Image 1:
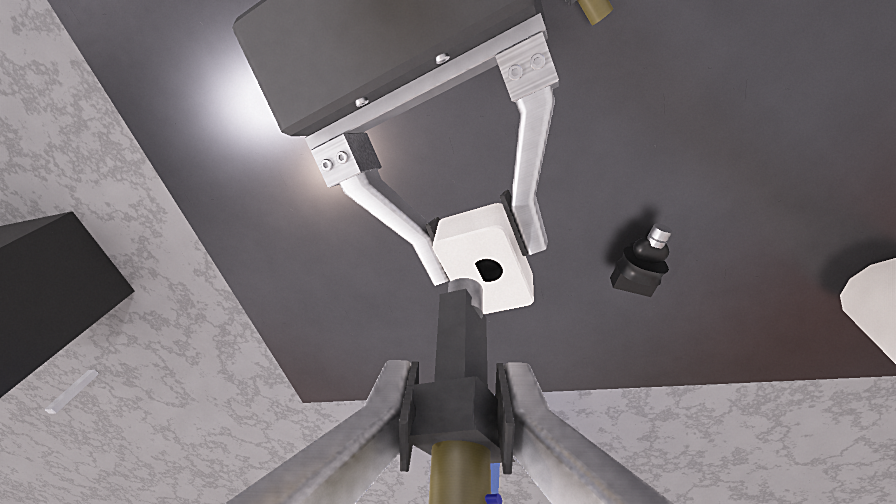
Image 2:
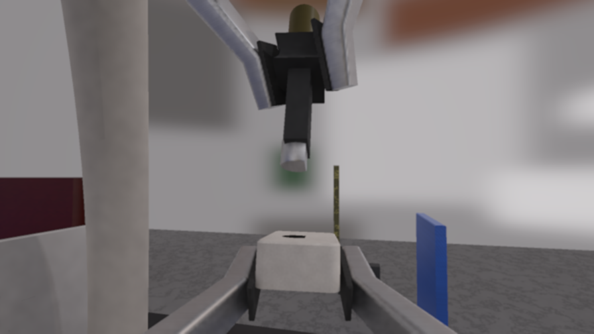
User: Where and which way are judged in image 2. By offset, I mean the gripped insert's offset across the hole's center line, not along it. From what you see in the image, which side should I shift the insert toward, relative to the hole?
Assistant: The right
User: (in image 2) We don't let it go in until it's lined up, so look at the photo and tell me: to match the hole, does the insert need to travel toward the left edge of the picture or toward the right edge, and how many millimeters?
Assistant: Toward the right edge, 1.1 mm
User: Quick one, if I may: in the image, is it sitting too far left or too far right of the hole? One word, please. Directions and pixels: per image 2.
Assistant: left
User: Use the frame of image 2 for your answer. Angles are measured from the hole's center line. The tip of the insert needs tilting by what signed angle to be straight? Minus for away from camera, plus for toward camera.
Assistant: -13°
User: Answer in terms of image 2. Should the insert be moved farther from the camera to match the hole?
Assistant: Yes
